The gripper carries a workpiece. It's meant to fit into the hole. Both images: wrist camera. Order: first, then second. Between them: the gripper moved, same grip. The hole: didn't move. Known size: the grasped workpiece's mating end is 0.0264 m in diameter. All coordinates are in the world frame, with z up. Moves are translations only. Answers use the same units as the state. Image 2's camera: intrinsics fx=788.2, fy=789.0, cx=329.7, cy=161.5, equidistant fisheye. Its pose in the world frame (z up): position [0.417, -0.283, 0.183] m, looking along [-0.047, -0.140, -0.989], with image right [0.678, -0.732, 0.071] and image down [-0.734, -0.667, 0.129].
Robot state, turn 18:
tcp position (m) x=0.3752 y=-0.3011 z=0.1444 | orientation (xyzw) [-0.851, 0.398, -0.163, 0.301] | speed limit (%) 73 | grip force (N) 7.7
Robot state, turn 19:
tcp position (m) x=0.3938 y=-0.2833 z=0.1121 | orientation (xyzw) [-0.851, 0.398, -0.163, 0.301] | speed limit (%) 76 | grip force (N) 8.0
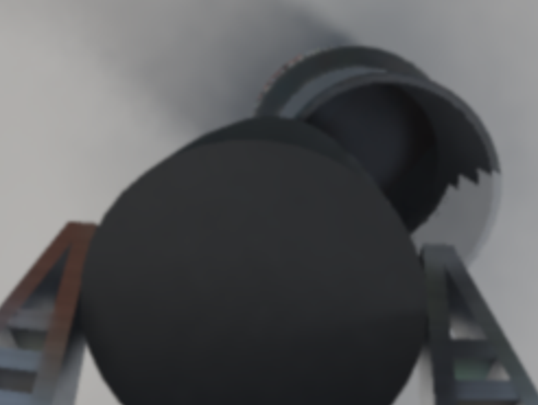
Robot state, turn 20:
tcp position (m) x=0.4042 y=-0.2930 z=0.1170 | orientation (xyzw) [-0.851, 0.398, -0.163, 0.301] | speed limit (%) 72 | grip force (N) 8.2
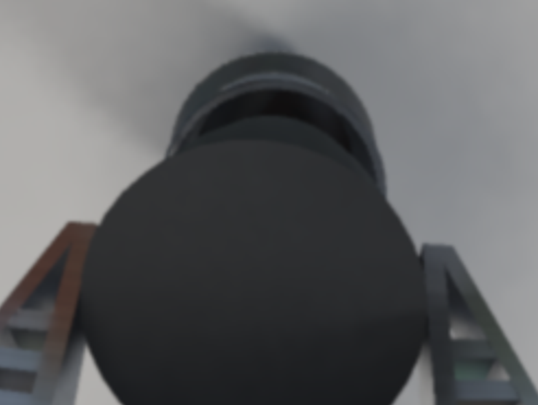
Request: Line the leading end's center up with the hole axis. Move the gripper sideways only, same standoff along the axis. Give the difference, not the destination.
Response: x=0.0009 y=0.0004 z=0.0000

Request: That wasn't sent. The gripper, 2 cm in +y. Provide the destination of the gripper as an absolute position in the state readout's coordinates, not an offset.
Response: x=0.4042 y=-0.2730 z=0.1170
